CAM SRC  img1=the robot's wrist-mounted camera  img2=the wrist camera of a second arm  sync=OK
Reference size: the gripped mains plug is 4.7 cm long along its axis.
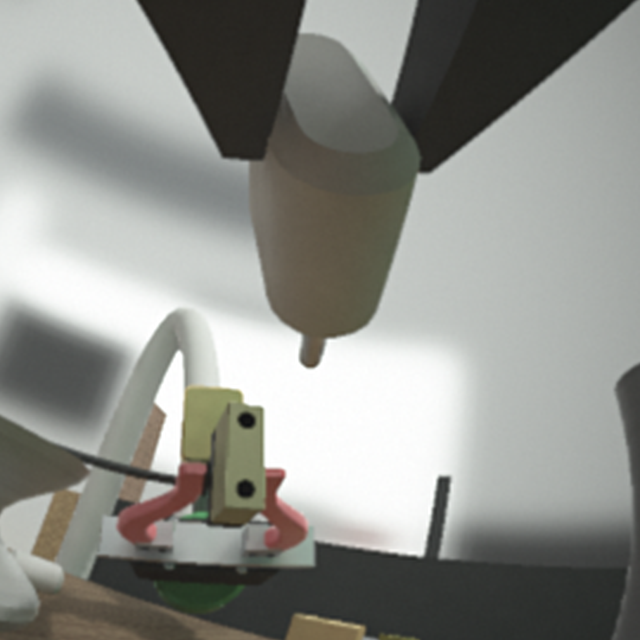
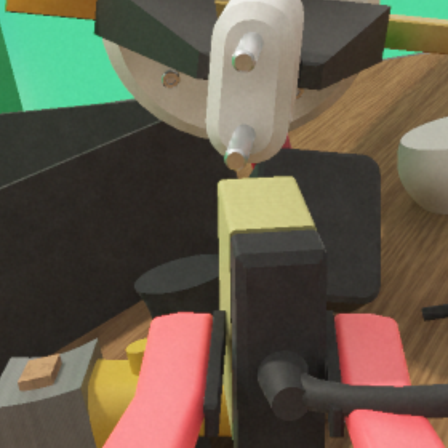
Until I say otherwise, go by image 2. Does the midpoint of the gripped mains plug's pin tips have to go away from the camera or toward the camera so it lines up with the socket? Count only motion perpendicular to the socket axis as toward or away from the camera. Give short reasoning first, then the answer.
Tip at (239, 112), socket at (257, 277)
Gap along the axis ≈ 51.6 mm
Pushed straight in, it lands at (279, 228)
Its miss has a component of 40.4 px toward the camera
Scale that way ≈ 6.67 px/mm
Offset = 40.4 / 6.67 = 6.1 mm
Answer: Away
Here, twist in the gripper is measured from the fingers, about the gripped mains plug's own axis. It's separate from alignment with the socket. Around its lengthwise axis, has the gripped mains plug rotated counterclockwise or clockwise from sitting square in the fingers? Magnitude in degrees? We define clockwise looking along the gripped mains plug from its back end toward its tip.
2 deg clockwise
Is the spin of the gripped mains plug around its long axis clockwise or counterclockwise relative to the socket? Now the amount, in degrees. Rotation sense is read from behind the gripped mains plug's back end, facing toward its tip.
5 deg counterclockwise
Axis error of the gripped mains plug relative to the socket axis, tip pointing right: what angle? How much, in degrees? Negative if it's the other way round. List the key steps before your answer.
Tip at (239, 112)
30 mm back along its center line: (256, 68)
If it were straight, that would be at (224, 68)
The difference has a component of 30.6 px right
At about 4.73 px/mm, that's 30.6 / 4.73 = 6.5 mm
Its back end leans asin(6.5 / 30) = 13° that way, so its tip points left
Answer: -13
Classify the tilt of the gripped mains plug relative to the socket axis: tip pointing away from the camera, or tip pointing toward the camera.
Toward
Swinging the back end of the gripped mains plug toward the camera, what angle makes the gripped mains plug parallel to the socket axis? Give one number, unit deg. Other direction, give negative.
4
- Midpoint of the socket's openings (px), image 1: (246, 453)
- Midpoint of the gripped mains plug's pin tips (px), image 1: (300, 314)
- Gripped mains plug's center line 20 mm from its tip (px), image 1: (311, 237)
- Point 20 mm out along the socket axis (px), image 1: (269, 423)
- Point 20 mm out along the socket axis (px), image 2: (241, 218)
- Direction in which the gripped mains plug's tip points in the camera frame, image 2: [-0.12, 0.27, -0.96]
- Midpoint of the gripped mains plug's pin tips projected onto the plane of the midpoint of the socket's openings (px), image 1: (235, 427)
